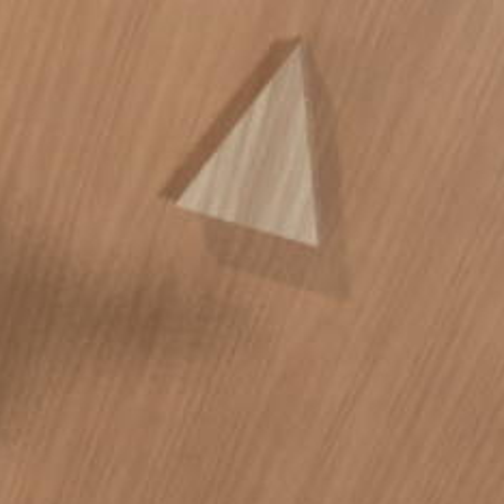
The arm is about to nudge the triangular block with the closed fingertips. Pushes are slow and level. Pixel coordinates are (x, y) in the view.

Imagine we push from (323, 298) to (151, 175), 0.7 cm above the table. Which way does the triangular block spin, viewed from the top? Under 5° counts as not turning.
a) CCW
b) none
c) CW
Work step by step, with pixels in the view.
In the view, it goes mostly left.
The center of mass is at (267, 159).
The push's line passes below the center of mass.
Pushing left, below the center of mass, turns it clockwise.
Answer: c
